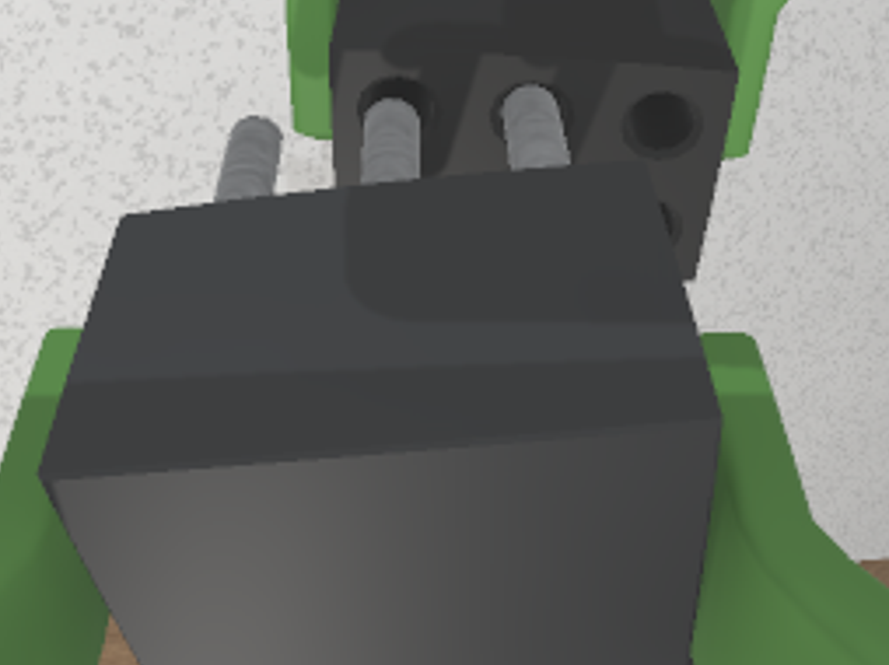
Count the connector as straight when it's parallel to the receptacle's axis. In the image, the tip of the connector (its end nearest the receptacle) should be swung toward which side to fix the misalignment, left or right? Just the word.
right
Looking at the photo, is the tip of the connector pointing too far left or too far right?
It's pointing too far left.
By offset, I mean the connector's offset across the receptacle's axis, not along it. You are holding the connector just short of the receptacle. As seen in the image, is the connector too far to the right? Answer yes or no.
No
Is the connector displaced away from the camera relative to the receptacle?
No
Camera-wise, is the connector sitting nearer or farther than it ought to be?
nearer
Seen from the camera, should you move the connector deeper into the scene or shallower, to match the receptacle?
Deeper
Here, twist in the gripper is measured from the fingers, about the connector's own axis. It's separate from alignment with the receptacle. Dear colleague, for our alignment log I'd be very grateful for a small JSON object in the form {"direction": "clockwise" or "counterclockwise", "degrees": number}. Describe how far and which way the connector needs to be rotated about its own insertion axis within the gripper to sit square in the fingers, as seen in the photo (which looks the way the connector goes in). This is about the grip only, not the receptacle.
{"direction": "clockwise", "degrees": 7}
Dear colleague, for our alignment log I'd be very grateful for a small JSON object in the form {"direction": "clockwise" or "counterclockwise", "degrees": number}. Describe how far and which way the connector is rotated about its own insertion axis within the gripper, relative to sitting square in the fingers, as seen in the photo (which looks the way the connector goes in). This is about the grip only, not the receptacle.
{"direction": "counterclockwise", "degrees": 7}
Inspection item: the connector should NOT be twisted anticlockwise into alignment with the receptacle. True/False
True
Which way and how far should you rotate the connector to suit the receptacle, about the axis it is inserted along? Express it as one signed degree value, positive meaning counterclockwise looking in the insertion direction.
-7°
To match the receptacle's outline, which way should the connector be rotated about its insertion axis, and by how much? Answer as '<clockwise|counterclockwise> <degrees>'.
clockwise 7
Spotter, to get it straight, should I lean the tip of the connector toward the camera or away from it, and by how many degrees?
Toward the camera, 2°
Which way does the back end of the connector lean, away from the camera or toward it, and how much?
Toward the camera, 2 degrees.
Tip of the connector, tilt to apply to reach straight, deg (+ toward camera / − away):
2°
